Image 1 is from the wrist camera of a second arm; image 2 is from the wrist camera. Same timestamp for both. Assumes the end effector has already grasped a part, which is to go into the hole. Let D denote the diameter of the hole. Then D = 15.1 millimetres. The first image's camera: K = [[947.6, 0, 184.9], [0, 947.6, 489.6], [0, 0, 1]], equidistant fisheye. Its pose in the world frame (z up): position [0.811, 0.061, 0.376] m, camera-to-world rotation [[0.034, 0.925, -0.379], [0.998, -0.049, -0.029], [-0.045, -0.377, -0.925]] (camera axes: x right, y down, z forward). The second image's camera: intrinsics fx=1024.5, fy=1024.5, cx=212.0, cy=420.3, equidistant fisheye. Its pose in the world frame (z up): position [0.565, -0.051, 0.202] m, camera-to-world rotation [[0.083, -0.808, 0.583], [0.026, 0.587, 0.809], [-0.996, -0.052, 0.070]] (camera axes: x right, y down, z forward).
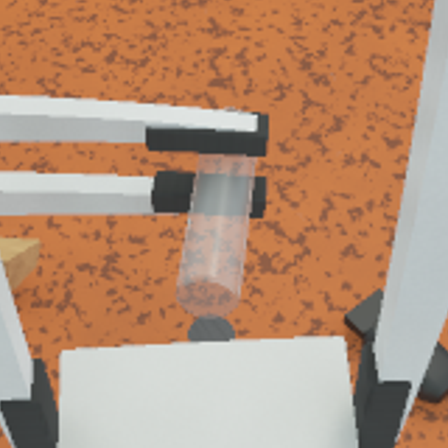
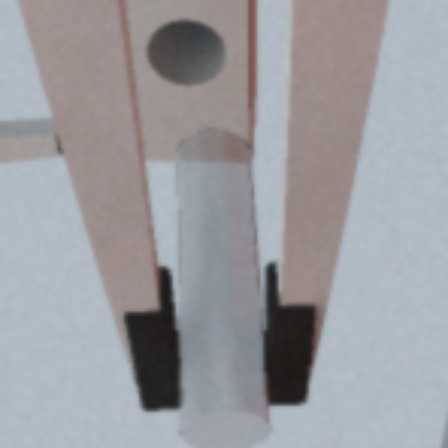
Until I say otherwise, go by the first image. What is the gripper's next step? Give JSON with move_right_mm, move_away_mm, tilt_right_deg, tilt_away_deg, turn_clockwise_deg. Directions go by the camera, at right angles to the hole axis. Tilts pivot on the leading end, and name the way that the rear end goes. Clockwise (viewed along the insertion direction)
{"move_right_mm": -4.8, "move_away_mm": -6.2, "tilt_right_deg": -9, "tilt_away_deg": -5, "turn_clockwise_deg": 0}
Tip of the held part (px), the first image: (207, 300)
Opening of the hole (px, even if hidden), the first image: (186, 387)
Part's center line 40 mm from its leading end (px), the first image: (226, 168)
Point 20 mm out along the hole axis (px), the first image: (182, 298)
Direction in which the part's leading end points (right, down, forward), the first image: [-0.12, 0.87, -0.47]
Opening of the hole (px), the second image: (186, 53)
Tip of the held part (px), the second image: (213, 151)
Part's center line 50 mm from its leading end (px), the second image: (224, 405)
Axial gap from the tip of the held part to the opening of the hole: 23.7 mm
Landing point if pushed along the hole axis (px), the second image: (220, 74)
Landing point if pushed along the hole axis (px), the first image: (212, 402)

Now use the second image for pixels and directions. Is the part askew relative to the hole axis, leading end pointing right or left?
Left

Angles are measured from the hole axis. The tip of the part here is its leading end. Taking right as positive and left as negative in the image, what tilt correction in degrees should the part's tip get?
6°
